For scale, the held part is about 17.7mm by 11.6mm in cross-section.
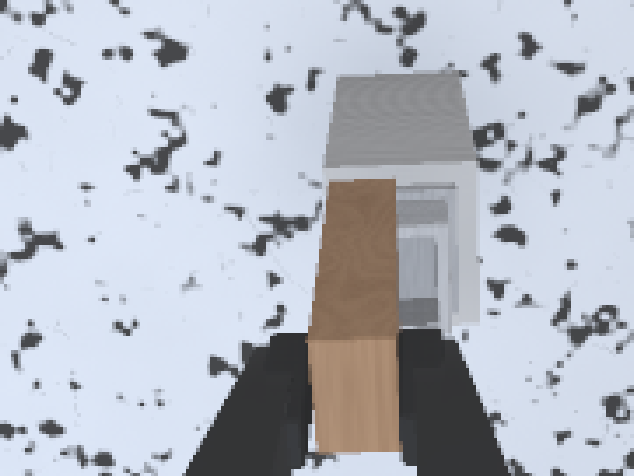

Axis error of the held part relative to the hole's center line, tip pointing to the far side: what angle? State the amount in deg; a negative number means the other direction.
0.0
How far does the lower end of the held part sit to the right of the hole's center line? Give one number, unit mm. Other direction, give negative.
-7.5
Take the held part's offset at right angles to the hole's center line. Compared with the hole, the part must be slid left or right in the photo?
Right
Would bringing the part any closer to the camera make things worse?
Yes
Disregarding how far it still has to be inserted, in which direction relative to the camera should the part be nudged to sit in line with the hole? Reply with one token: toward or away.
away
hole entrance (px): [404, 282]
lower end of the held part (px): [364, 224]
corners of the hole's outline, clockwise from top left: [368, 238], [436, 236], [439, 324], [373, 326]
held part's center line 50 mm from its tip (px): [357, 373]
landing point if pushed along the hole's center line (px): [366, 201]
